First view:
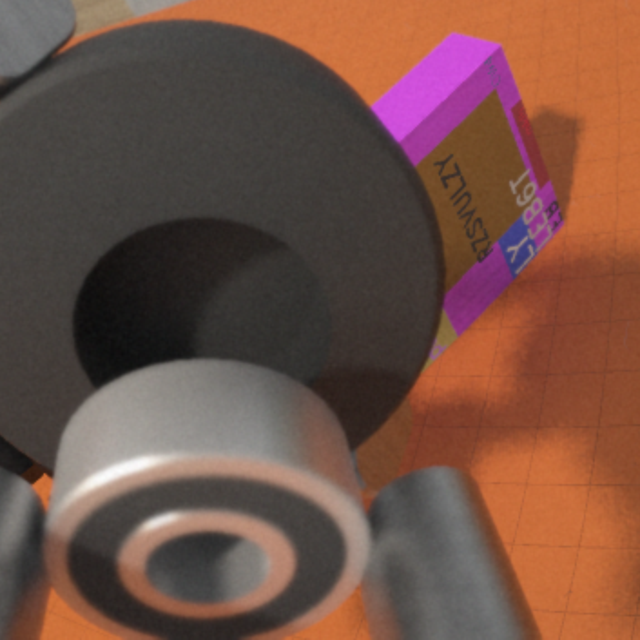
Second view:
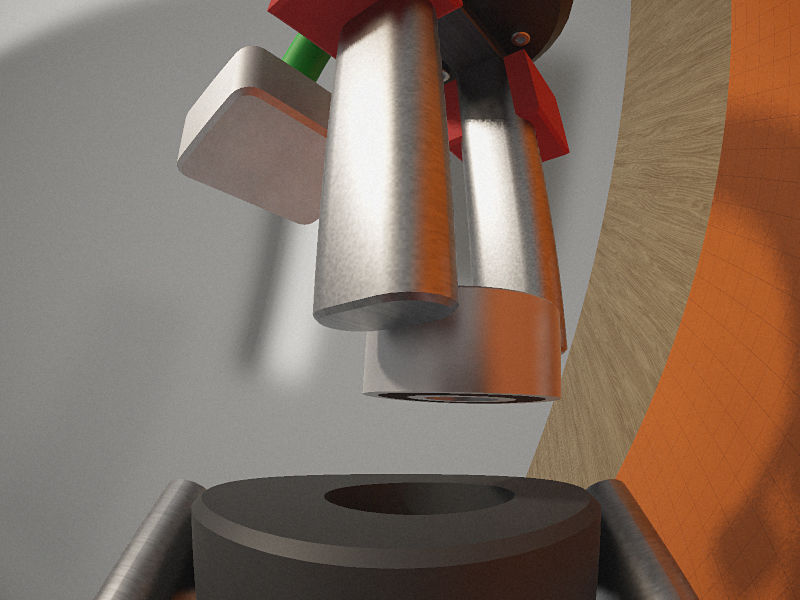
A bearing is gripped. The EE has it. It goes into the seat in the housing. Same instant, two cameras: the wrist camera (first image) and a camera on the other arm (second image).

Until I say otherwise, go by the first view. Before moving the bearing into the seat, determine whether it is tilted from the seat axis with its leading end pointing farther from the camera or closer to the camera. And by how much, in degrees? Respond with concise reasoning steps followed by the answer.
If it were straight, the bearing would be seen about 42° from end-on
It's seen about 44° from end-on
Its tail end leans 44 - 42 = 2° farther from the camera, so its leading end points closer to the camera
So: 2° closer
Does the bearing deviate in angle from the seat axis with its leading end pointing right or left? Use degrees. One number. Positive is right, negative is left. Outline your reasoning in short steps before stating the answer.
Leading end at [203, 473]
10 mm back along its center line: [206, 546]
If it were straight, that would be at [202, 543]
The difference has a component of 3.5 px right
At about 11.13 px/mm, that's 3.5 / 11.13 = 0.3 mm
Its tail end leans asin(0.3 / 10) = 2° that way, so its leading end points left
So: -2
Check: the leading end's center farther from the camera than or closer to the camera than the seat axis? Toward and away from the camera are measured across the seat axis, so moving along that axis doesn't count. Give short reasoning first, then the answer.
The first view: leading end at [203, 473], seat at [201, 336]
The second view: leading end at [461, 399], seat at [419, 495]
Let g be the gap along the axis, d the offset away from the first view's camera, and s the offset to the right in the first view
s ≈ 0.4 mm
In the first view it looks 14.2 mm out along the axis: 0.52 g + 0.85 d = 14.2
In the second view it looks 14.0 mm out along the axis: 0.99 g - 0.1 d + 0.14 s = 14.0
Solving: g = 14.9 mm, d = 7.6 mm
So: farther
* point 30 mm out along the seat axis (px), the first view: [198, 526]
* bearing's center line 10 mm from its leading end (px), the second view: [463, 333]
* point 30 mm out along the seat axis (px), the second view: [418, 308]
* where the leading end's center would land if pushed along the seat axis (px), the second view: [462, 498]
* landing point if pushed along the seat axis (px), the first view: [204, 390]
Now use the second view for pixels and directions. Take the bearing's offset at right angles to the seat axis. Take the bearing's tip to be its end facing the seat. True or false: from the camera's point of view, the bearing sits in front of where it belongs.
True
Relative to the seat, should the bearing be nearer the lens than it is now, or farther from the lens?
Farther
